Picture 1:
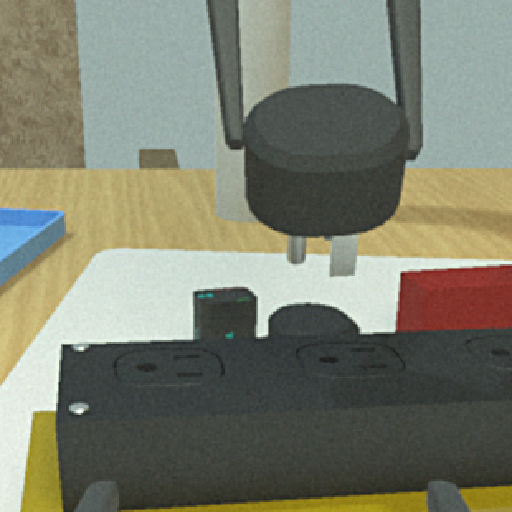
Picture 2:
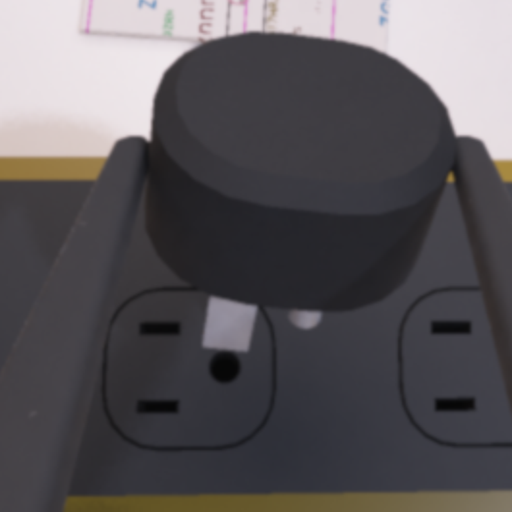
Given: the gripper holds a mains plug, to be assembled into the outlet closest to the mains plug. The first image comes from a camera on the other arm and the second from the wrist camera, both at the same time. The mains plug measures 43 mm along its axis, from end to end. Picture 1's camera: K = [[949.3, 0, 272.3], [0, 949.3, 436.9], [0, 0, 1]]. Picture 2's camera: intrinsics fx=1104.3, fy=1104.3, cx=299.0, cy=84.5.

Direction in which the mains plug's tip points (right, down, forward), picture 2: [-0.15, 0.72, 0.68]
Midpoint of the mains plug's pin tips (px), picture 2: (263, 311)
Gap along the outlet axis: 0.0303 m
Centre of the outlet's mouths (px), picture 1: (349, 359)
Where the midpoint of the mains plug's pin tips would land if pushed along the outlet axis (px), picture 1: (313, 368)
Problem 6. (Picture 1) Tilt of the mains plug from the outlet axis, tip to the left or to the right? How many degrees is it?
Left, 1.1°
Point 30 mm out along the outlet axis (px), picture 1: (356, 252)
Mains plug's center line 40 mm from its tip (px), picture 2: (306, 117)
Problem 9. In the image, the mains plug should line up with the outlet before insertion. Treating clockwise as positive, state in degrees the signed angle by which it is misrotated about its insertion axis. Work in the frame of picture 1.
+4.9°
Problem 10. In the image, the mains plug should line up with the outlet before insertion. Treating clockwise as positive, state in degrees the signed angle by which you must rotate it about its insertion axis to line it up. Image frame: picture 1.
-4.9°
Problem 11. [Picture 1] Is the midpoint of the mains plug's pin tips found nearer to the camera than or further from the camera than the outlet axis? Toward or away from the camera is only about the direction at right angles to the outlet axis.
Nearer
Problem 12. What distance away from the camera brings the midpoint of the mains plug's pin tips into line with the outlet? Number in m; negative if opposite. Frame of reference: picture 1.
+0.0085
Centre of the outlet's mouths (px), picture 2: (189, 367)
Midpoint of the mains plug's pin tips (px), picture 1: (319, 258)
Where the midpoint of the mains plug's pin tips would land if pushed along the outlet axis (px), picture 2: (257, 331)
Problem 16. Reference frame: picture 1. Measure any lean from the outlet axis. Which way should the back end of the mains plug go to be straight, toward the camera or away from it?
Away from the camera, by 29.4°.
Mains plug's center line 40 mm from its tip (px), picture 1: (326, 127)
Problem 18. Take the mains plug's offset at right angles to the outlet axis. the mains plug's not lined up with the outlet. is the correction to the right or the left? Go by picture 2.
to the left
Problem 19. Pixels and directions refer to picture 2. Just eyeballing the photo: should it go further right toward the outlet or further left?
It should go further left.
